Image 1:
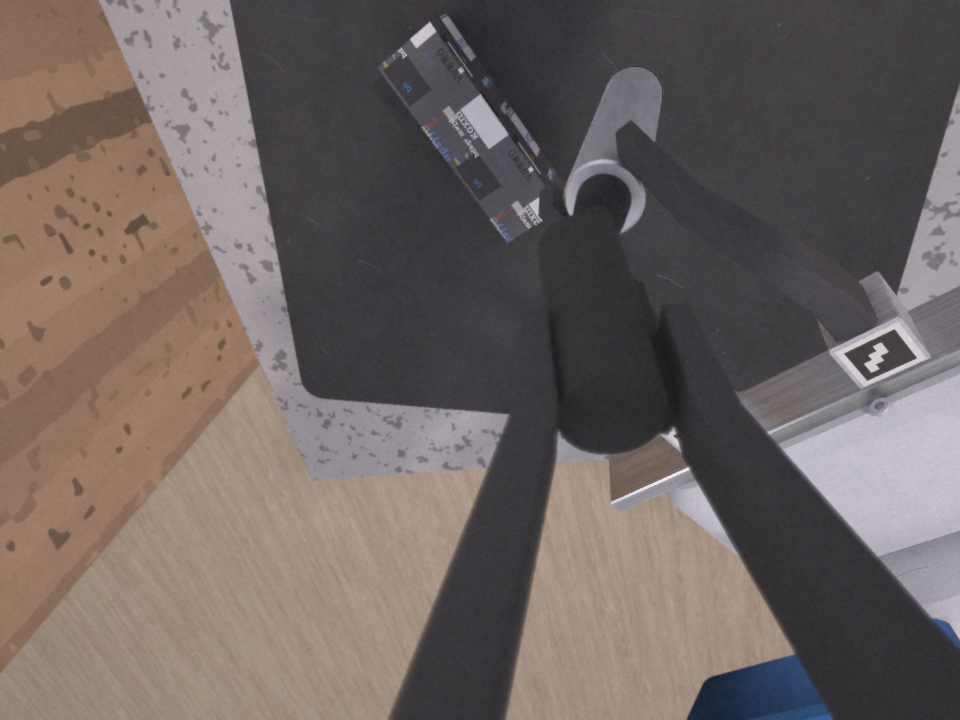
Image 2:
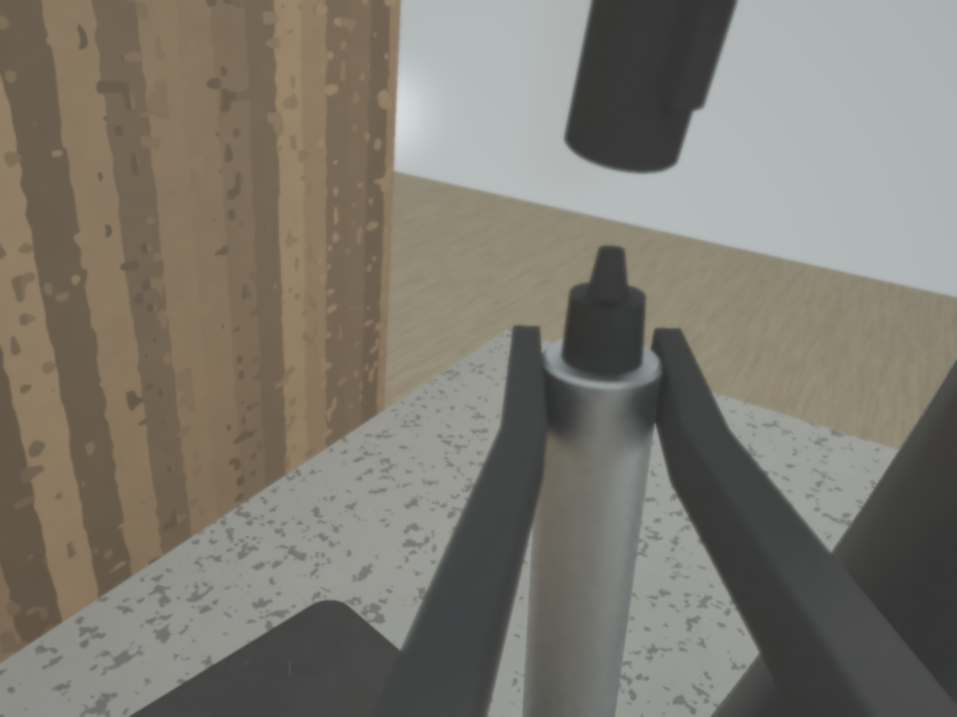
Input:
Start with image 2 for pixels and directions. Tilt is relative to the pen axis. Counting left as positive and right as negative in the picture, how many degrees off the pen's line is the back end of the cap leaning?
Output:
-9°
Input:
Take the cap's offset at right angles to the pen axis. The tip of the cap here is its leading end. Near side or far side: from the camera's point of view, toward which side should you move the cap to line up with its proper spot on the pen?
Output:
Near side
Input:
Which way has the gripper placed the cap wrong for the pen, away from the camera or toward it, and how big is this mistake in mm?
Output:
Away from the camera, 2.4 mm.
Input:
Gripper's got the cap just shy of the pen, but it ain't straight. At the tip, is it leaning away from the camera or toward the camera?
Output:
Away
